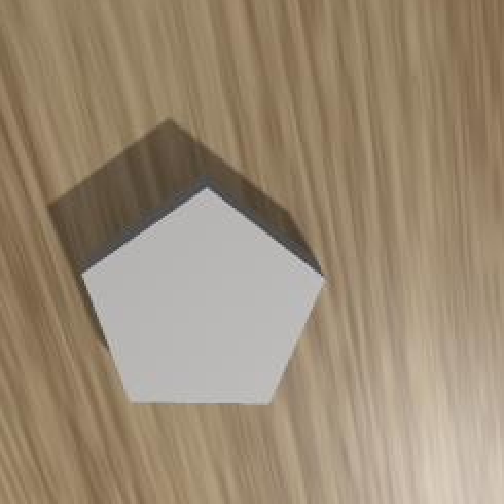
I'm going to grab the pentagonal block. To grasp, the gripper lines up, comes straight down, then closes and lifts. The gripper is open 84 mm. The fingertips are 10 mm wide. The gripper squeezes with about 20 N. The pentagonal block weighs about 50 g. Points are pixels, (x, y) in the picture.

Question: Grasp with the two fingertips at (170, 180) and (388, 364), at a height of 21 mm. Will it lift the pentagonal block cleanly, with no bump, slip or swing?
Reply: No
